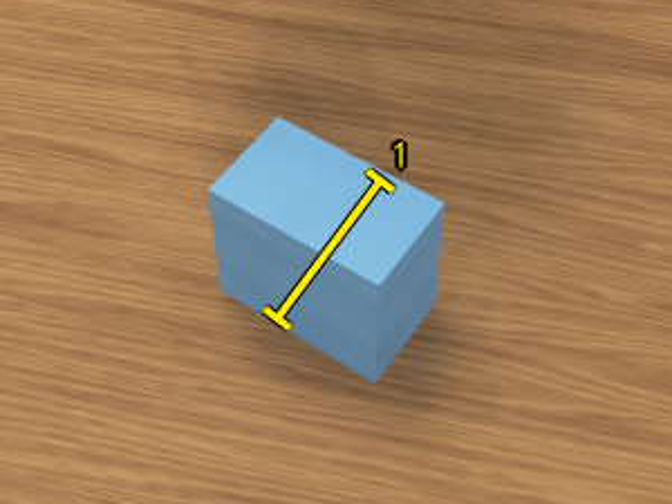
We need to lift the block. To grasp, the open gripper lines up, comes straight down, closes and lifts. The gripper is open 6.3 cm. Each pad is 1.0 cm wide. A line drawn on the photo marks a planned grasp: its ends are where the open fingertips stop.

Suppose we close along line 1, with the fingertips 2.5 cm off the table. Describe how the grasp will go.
It's held firmly, and lifts cleanly.
